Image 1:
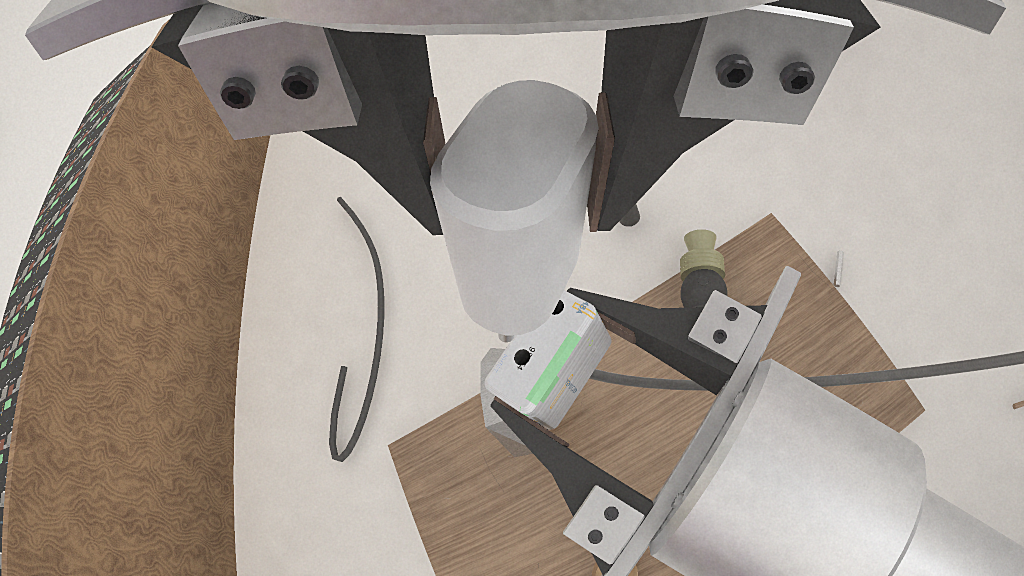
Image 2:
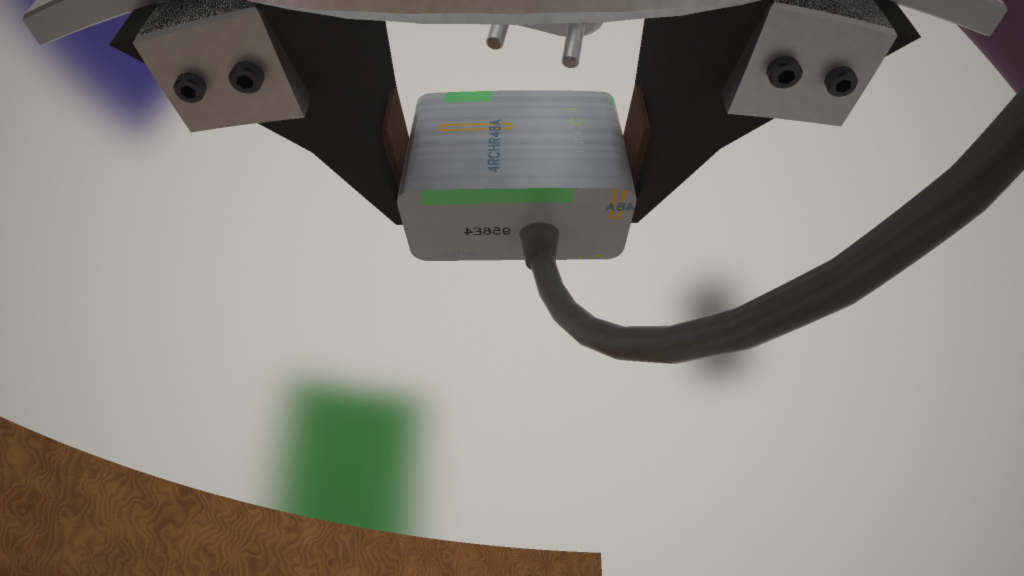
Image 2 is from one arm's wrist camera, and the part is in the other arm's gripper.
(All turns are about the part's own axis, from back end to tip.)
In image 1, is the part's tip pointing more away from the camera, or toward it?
away
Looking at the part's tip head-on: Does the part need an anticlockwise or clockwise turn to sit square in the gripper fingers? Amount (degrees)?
clockwise, 26 deg
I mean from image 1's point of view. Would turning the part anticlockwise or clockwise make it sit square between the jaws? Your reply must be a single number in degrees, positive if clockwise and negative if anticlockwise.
-26
